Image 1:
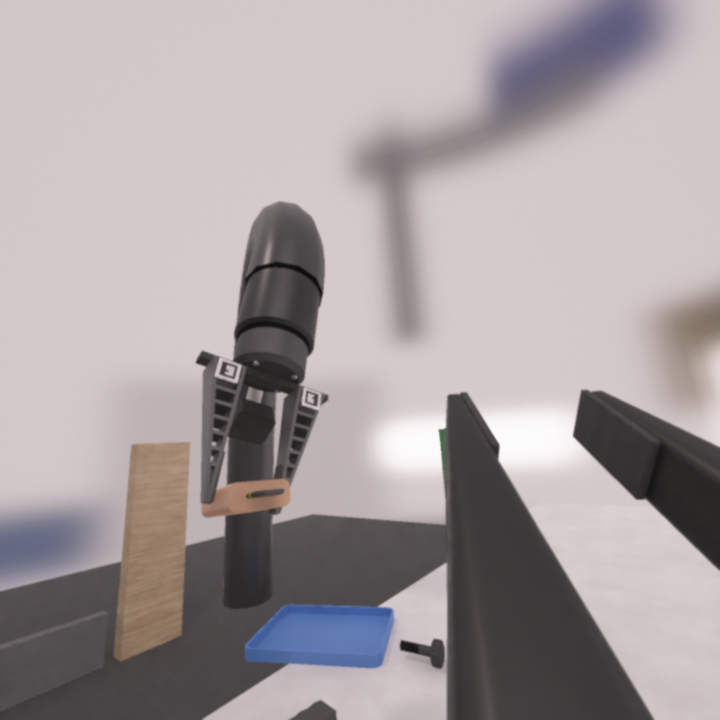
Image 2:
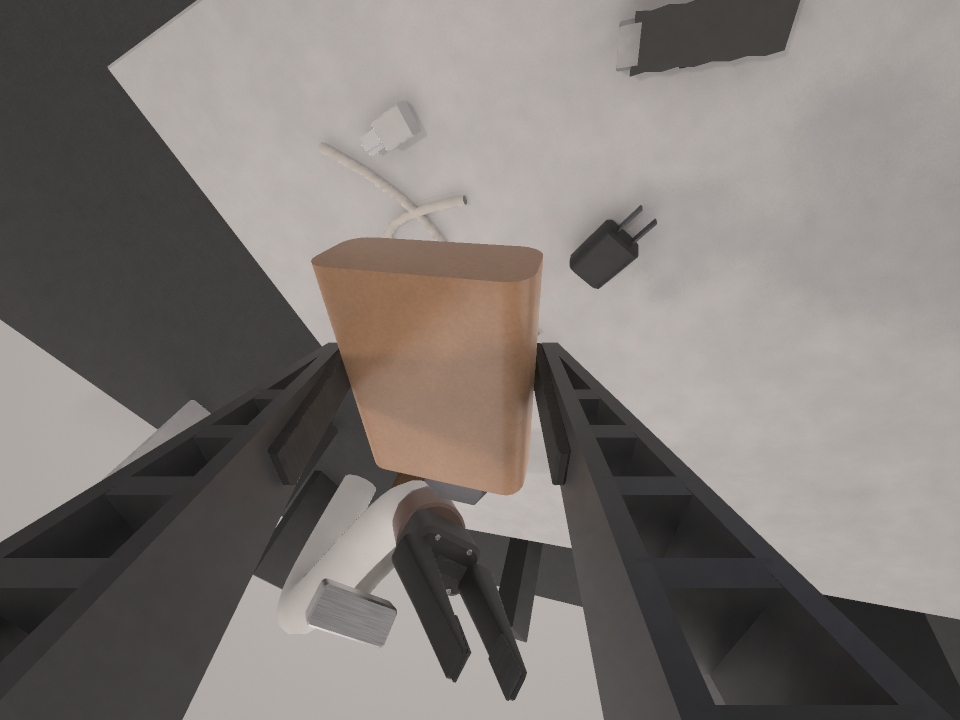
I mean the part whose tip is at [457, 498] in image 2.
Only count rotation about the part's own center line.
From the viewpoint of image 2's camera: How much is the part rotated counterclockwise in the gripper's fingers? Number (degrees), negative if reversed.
-14.9

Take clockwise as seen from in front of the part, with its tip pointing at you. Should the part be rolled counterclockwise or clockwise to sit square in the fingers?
clockwise

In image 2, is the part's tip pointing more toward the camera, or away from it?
away

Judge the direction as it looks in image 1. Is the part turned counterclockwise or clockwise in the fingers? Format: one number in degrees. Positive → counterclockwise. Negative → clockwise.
14.9

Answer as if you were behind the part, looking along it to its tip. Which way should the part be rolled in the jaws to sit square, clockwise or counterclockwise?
counterclockwise
